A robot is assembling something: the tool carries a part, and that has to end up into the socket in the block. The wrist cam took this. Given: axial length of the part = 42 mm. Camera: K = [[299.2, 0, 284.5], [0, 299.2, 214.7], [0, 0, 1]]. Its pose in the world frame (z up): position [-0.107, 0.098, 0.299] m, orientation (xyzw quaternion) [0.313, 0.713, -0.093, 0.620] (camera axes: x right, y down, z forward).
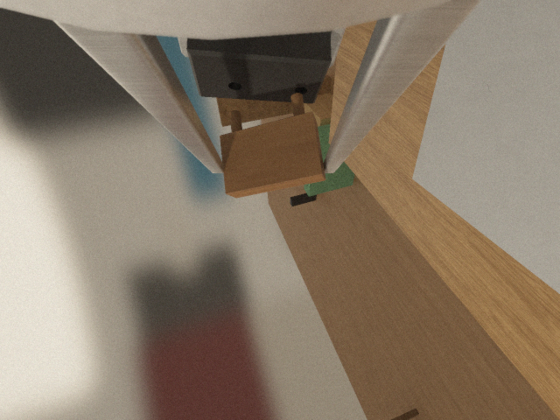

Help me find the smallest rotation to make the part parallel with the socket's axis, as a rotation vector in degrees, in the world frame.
[7, -3, 0]
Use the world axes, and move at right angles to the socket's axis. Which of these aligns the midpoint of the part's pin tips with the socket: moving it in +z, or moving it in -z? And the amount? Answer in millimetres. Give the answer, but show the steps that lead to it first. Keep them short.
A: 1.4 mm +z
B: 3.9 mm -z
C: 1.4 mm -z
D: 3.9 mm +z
Move right ≈ 1.7 mm, along [0.02, 0.30, -0.95]
Move away from the camera ≈ -1.8 mm, along [0.91, -0.39, -0.10]
z: 1.7 × -0.95 + -1.8 × -0.1 = -1.4 mm
So: C
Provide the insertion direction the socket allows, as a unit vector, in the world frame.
[-0.40, -0.87, -0.29]
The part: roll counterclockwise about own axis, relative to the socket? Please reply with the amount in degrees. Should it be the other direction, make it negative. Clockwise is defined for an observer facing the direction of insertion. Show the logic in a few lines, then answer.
Across its leading end, its midline runs from (230, 113) to (301, 93)
Matched to the socket, that would run from (226, 106) to (302, 102)
So it's rolled about 23° counterclockwise
So: 23
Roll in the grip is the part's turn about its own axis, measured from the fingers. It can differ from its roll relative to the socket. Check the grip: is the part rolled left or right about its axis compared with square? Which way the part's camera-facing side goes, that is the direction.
Left
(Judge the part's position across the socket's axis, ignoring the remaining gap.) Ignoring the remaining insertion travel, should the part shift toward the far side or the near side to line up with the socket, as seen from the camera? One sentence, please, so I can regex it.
It should shift toward the near side.
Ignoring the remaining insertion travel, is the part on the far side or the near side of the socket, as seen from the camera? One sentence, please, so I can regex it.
It is on the far side.
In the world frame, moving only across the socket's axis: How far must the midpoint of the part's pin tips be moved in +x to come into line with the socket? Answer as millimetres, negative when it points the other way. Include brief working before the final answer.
Move right ≈ 1.7 mm, along [0.02, 0.30, -0.95]
Move away from the camera ≈ -1.8 mm, along [0.91, -0.39, -0.10]
x: 1.7 × 0.02 + -1.8 × 0.91 = -1.6 mm
So: -1.6
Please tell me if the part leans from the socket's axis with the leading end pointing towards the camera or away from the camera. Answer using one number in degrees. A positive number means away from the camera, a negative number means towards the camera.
-1
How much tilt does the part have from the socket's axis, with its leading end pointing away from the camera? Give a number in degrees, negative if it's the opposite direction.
-1
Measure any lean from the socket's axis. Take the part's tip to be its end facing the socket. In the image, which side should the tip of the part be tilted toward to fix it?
Right
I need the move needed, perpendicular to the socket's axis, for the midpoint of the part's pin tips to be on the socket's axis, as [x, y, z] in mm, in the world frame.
[-1.7, 1.2, -1.4]
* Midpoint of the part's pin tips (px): (264, 104)
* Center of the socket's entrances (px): (268, 88)
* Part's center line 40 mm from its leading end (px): (275, 182)
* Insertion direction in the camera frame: [-0.01, -0.98, 0.18]
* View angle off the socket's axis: 57 degrees
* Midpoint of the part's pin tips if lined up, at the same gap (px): (268, 102)
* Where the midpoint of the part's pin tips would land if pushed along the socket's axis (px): (264, 90)
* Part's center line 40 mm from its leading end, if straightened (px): (264, 182)
